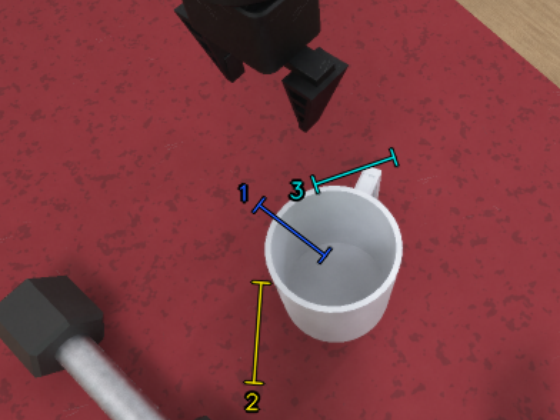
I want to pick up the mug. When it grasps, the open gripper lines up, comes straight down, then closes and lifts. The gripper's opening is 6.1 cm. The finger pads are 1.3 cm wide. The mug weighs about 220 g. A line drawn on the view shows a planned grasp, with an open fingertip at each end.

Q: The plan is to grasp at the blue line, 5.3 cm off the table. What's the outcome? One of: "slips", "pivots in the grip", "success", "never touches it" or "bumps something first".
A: success
